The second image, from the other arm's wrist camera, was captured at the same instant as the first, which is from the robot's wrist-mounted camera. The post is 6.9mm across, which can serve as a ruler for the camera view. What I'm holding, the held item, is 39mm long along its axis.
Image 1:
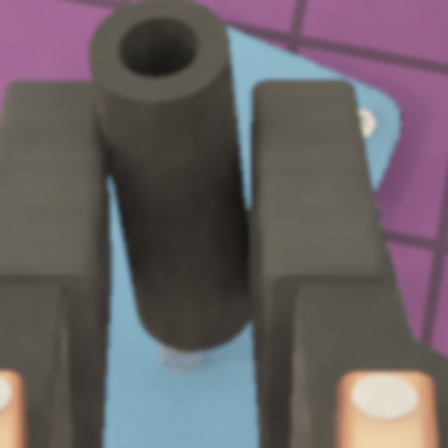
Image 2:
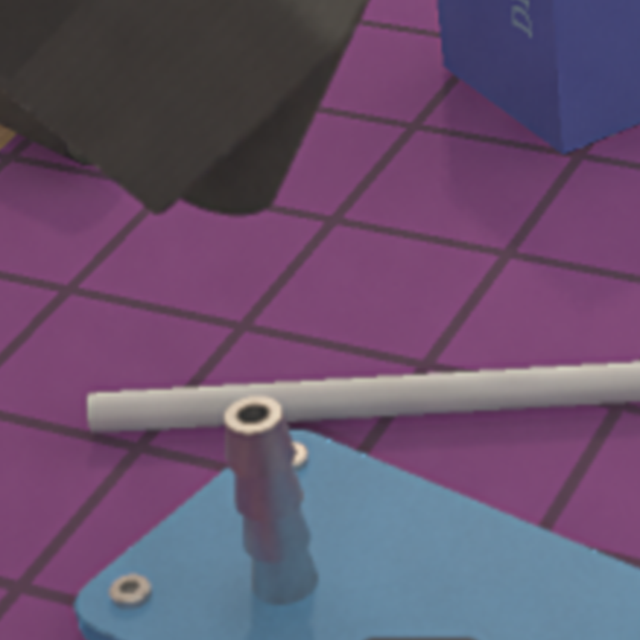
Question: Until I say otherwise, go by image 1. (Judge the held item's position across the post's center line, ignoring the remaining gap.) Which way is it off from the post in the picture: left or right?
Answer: Right

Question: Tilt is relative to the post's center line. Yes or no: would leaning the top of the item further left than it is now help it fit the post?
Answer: no

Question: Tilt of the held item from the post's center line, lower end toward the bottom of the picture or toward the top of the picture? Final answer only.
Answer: down

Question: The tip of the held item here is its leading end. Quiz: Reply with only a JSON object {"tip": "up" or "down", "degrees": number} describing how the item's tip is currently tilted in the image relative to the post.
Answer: {"tip": "down", "degrees": 28.4}
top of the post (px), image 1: (183, 332)
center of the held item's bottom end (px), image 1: (195, 301)
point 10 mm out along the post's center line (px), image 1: (183, 324)
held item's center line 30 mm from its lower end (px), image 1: (168, 113)
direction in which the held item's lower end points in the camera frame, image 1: [0.12, 0.70, 0.70]
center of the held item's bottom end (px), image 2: (207, 170)
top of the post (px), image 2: (253, 414)
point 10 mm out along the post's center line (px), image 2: (237, 330)
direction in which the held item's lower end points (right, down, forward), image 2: [-0.46, 0.68, 0.57]
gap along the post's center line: 28 mm
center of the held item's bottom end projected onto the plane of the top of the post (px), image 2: (255, 422)
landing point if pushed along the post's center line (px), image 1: (194, 327)

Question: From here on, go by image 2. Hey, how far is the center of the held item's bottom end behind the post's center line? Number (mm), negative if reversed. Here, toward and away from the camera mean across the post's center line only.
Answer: -1
